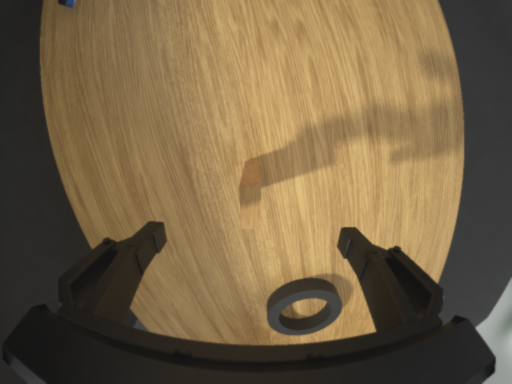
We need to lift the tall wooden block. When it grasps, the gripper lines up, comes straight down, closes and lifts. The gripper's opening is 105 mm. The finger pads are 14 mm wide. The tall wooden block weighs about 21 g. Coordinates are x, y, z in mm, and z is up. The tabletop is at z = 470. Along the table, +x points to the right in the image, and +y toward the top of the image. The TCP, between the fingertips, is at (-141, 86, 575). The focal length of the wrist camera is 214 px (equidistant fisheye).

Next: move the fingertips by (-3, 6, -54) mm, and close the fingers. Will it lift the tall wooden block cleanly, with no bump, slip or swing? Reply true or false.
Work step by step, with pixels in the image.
Open fingertips: (185, 193) and (313, 197)
Their height above the table: 51 mm
Way in: clear.
The fingers overlap it by 33 mm from their tips.
Width at the pads: 13 mm
Once gripped, the pads press on it head-on.
Weight: about 21 g
Center of mass: (251, 188), 3 mm horizontally from the middle of where it's gripped
The pads can hold that.
Answer: true
